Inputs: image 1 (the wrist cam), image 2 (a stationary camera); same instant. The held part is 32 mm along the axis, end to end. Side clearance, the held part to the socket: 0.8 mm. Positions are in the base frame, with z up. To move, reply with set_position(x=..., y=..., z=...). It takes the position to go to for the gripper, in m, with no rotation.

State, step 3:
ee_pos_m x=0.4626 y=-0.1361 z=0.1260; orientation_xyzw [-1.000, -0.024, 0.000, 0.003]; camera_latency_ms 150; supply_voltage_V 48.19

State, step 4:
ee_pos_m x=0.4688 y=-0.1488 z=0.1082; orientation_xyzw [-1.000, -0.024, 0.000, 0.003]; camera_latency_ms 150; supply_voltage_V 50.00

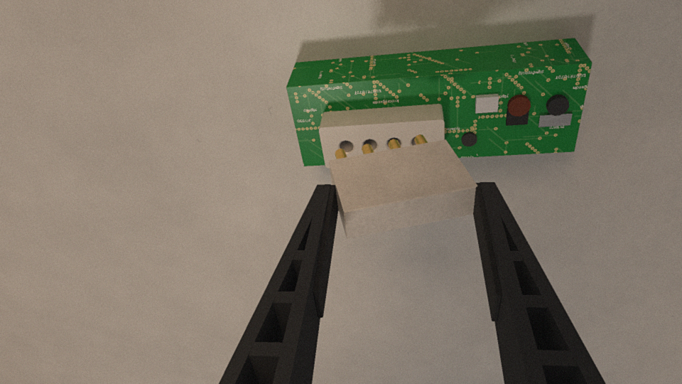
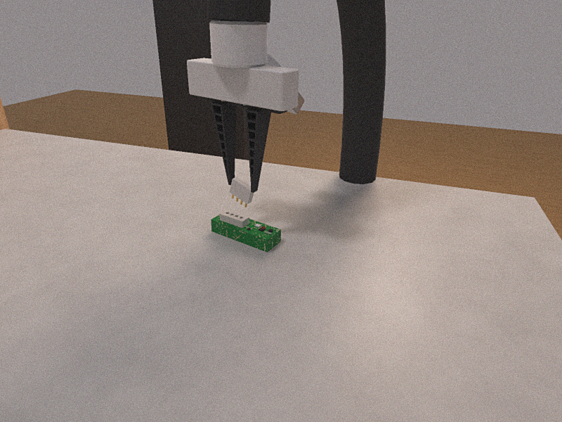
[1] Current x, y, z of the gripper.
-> x=0.4688 y=-0.1488 z=0.1082

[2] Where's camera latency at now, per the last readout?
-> 150 ms

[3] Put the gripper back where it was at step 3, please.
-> set_position(x=0.4626, y=-0.1361, z=0.1260)
